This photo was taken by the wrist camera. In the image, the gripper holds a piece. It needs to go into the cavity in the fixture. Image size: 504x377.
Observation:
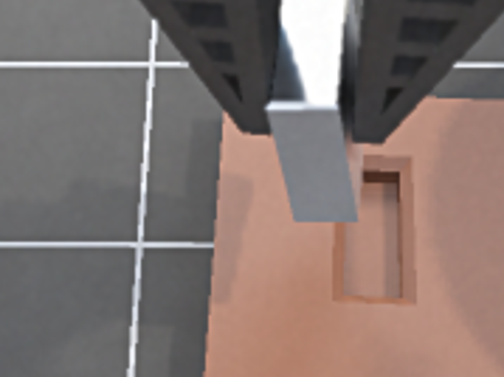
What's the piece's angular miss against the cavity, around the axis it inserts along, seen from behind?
3.2 degrees clockwise

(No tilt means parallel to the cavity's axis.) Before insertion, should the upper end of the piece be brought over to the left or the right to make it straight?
right

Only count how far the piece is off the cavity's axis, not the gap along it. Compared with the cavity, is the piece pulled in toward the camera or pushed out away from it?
Pulled in

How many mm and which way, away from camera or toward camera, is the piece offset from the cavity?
5 mm toward the camera.

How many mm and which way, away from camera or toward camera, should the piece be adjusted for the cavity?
5 mm away from the camera.

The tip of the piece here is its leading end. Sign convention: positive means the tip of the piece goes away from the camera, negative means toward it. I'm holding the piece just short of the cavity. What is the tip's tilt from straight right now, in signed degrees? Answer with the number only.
-6.5

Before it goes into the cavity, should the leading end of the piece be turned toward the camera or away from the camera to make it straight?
away

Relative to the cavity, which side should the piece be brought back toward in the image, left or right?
Right

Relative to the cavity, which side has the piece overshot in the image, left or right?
Left

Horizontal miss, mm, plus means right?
-8 mm
